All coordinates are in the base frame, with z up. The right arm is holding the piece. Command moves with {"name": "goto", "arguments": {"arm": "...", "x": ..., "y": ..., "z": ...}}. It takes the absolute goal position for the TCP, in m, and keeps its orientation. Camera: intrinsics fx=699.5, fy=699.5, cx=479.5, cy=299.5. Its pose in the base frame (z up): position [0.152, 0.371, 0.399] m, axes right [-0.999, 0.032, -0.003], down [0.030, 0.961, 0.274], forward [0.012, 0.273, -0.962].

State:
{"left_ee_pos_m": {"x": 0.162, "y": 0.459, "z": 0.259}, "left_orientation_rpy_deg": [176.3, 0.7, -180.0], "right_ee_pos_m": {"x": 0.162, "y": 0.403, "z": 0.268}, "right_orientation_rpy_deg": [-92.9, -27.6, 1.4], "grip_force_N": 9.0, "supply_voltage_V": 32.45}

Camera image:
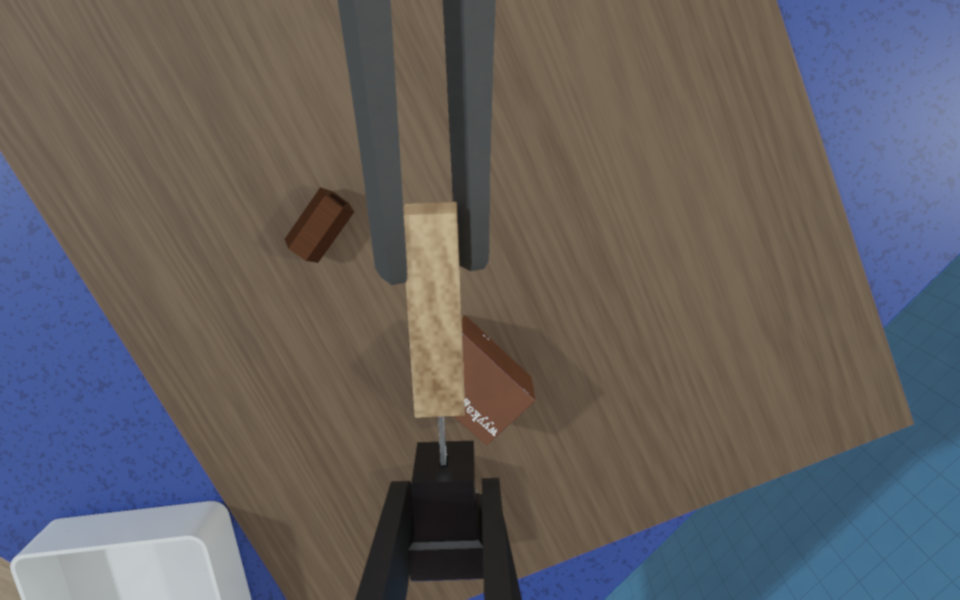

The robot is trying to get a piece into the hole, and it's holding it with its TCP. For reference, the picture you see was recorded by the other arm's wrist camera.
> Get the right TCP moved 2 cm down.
{"name": "goto", "arguments": {"arm": "right", "x": 0.162, "y": 0.403, "z": 0.248}}
